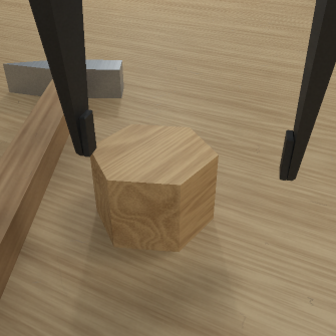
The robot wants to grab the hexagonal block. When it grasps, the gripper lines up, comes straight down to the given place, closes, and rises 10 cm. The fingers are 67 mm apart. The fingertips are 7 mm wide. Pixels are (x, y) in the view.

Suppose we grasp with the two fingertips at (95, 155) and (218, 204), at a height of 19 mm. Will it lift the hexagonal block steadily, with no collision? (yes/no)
yes
